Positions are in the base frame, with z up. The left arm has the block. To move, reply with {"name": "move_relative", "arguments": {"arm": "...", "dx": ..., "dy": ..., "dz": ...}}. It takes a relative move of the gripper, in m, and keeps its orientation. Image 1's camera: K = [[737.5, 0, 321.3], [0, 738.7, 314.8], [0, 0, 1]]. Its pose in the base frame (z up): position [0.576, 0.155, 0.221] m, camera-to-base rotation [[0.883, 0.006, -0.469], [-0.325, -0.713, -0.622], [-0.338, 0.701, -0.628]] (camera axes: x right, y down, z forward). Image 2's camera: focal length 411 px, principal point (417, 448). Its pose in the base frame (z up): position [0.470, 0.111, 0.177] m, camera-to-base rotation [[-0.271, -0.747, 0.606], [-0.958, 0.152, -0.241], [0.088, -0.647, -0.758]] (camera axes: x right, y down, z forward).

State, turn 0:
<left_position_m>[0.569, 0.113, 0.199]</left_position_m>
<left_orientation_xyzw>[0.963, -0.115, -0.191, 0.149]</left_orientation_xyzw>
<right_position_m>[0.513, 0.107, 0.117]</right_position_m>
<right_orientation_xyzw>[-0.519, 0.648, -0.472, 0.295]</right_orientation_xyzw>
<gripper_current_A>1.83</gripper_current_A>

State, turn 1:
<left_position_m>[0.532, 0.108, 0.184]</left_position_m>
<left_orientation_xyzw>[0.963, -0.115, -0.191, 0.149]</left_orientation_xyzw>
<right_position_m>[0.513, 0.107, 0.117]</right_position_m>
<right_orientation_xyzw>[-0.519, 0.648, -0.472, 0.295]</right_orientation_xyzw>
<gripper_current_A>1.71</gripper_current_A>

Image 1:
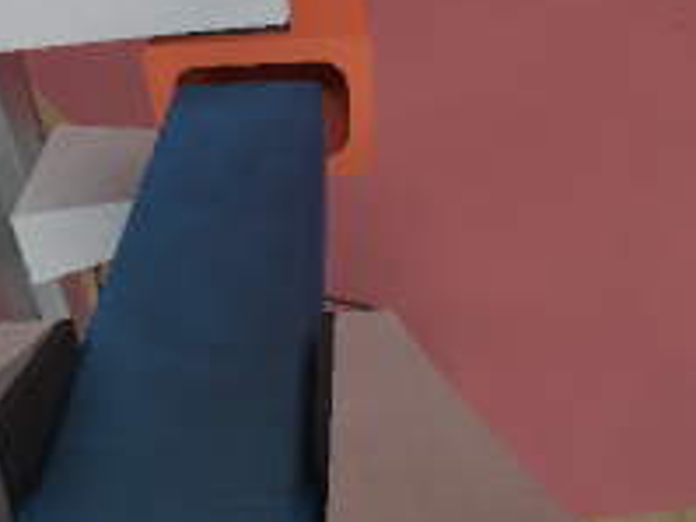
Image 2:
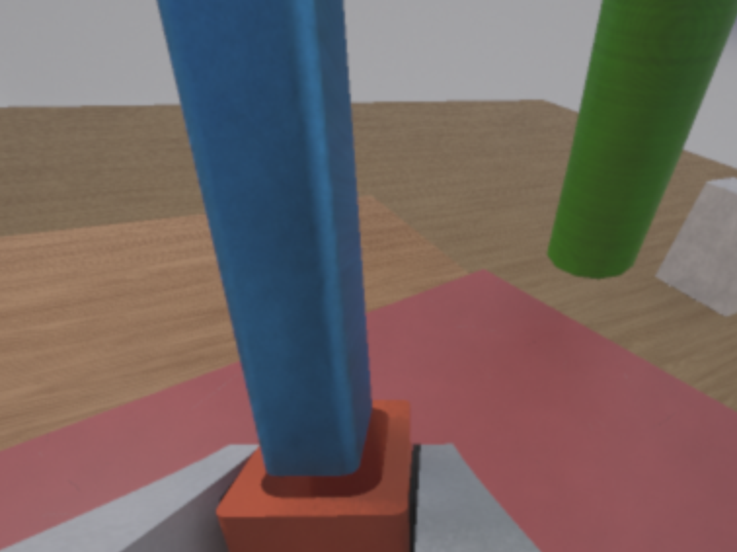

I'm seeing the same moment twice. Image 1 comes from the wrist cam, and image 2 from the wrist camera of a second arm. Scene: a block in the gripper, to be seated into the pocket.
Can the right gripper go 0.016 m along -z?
{"name": "move_relative", "arguments": {"arm": "right", "dx": 0.000, "dy": 0.000, "dz": -0.016}}
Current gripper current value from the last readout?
1.71 A
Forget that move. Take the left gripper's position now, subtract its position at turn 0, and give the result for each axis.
[-0.037, -0.005, -0.015]
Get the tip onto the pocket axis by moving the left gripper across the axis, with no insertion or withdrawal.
{"name": "move_relative", "arguments": {"arm": "left", "dx": 0.001, "dy": -0.001, "dz": 0.000}}
